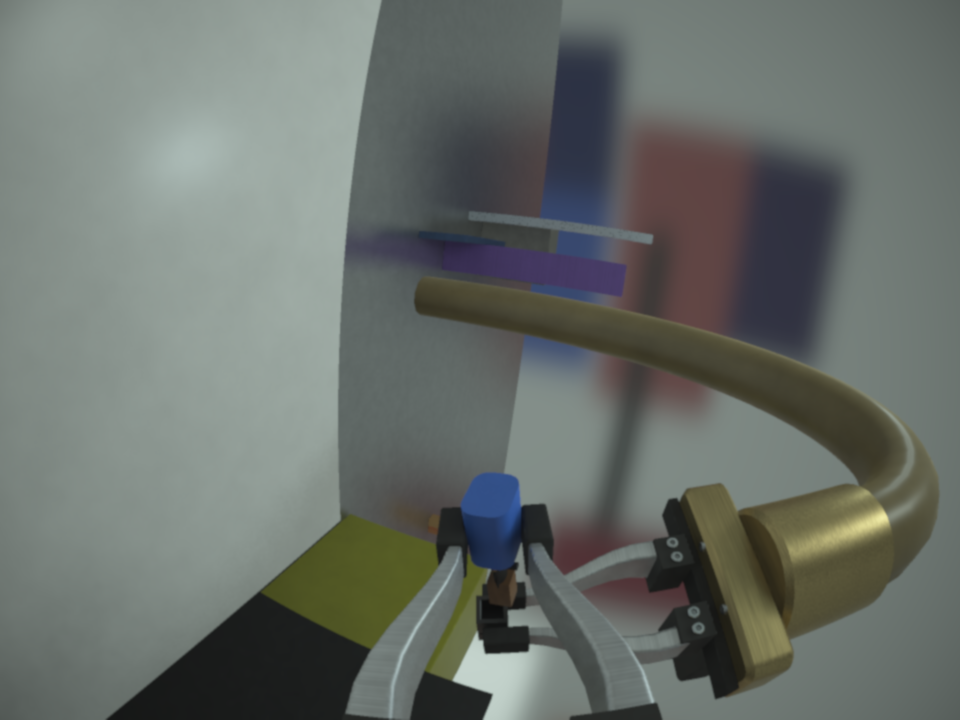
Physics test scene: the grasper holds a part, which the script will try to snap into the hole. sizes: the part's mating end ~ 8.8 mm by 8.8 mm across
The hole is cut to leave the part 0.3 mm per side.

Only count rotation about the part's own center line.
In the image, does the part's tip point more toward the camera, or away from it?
away

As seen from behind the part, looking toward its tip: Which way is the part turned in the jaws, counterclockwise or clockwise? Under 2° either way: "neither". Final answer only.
clockwise

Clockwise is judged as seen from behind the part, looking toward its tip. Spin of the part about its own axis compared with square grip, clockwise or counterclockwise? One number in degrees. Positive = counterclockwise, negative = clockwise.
-18

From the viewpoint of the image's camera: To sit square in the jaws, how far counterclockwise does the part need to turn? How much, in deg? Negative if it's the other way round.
18

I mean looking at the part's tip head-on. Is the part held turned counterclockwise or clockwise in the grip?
counterclockwise
